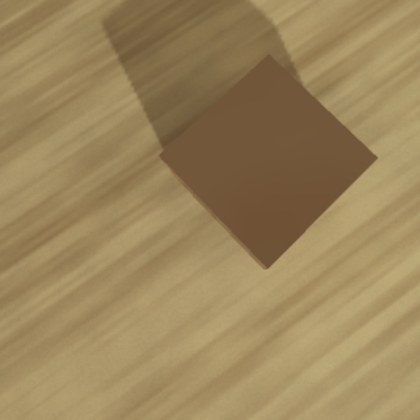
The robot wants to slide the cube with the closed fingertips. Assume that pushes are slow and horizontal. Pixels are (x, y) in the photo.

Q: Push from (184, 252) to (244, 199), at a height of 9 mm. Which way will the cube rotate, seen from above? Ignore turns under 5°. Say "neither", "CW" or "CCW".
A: neither
